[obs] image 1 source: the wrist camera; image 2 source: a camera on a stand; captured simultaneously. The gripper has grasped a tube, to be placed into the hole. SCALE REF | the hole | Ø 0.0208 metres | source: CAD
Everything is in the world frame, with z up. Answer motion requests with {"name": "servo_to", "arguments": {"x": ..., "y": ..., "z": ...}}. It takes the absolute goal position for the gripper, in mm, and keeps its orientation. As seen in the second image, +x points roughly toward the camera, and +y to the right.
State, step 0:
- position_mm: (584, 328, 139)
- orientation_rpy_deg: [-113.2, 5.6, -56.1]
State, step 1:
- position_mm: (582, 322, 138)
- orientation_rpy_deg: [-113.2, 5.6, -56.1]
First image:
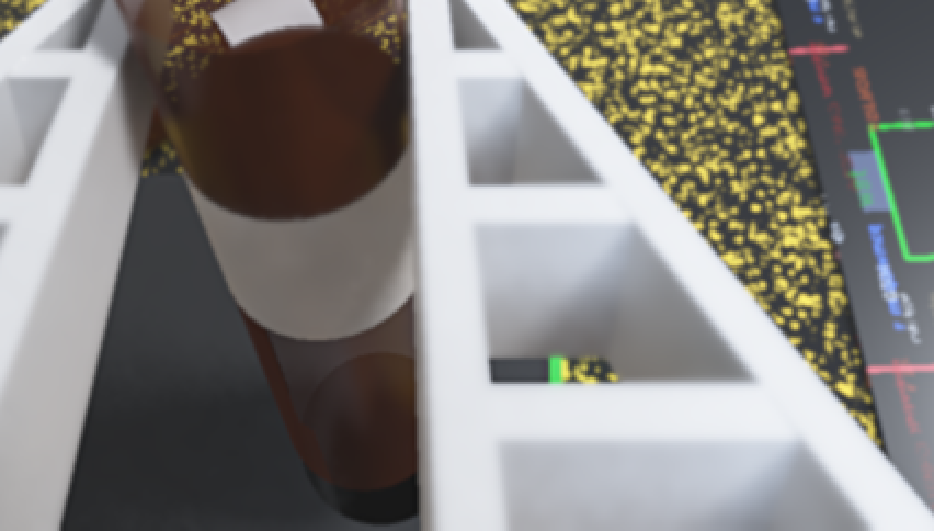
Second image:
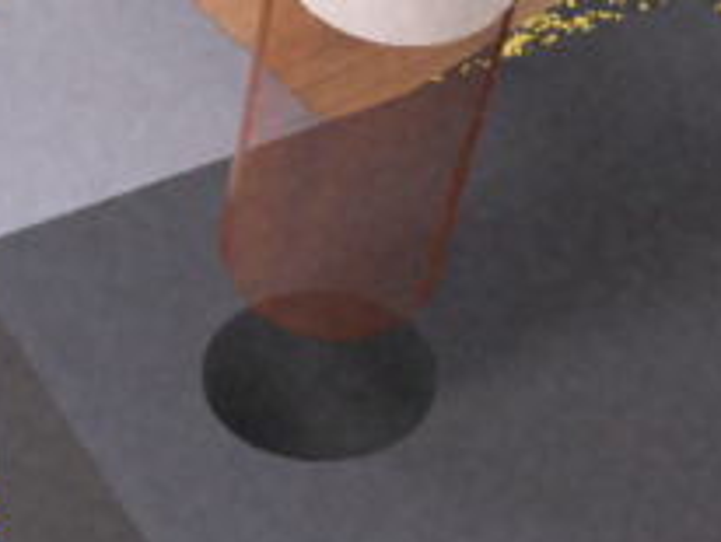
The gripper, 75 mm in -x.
{"name": "servo_to", "arguments": {"x": 507, "y": 322, "z": 138}}
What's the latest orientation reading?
[-113.2, 5.6, -56.1]
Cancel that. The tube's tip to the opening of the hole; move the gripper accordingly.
{"name": "servo_to", "arguments": {"x": 582, "y": 322, "z": 123}}
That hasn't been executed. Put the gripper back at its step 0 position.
{"name": "servo_to", "arguments": {"x": 584, "y": 328, "z": 139}}
